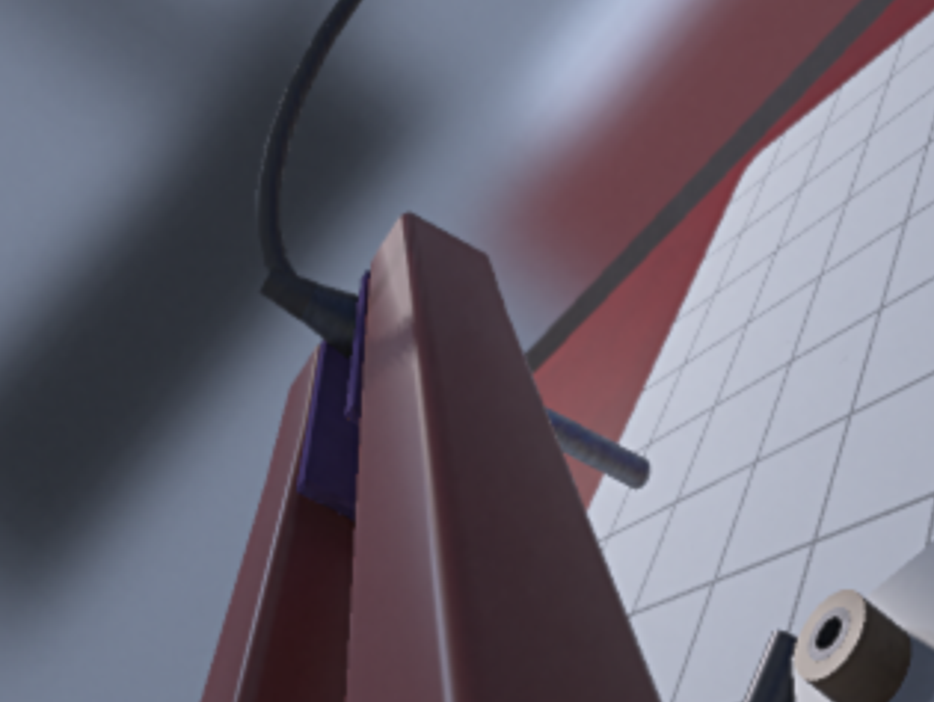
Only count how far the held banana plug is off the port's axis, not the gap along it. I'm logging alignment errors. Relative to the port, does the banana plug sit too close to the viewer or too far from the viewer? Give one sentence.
It sits too close to the viewer.

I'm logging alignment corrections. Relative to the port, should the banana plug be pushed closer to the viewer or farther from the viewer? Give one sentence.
It should be pushed farther from the viewer.

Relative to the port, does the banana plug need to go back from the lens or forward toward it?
Back from the lens, 2.2 mm.

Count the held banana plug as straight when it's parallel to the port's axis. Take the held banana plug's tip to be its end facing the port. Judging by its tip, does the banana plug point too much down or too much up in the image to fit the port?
up

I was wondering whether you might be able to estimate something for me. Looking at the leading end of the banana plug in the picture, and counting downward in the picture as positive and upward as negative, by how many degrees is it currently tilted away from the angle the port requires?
-12°

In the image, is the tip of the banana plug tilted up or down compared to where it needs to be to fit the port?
up
